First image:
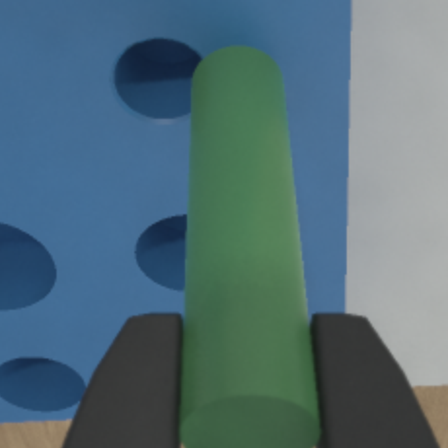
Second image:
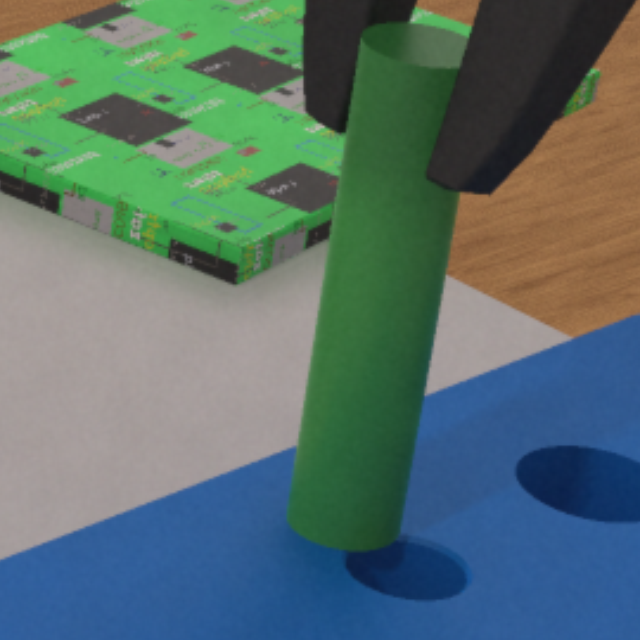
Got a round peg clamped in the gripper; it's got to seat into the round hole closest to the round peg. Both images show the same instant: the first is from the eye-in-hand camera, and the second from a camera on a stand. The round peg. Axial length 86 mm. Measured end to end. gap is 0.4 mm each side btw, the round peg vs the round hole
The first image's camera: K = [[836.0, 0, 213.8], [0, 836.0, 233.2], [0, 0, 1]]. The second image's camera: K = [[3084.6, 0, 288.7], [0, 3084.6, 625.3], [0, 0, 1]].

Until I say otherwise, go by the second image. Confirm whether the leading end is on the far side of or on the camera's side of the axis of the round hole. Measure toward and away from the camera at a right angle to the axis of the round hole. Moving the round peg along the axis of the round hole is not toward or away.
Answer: far side
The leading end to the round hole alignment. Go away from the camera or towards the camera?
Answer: towards
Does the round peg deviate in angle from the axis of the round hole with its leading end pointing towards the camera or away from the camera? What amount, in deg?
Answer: 0°
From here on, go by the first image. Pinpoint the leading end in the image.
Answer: (237, 85)
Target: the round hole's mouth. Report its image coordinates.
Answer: (161, 82)
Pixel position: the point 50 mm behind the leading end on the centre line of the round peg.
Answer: (243, 252)
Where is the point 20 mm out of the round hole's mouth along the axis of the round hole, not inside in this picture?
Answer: (156, 141)
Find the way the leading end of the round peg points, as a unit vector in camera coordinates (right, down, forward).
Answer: [0.00, -0.70, 0.72]
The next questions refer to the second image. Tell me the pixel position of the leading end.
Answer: (343, 522)
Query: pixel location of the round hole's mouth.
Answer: (407, 566)
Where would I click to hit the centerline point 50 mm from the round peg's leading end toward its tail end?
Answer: (388, 254)
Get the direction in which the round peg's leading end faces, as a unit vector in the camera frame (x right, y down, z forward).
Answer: [-0.14, 0.86, 0.50]
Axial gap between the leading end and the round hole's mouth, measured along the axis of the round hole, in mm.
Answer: 0 mm
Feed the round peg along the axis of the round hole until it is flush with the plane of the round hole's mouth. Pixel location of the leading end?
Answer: (343, 523)
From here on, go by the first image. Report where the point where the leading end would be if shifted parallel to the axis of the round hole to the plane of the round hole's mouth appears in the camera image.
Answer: (237, 85)
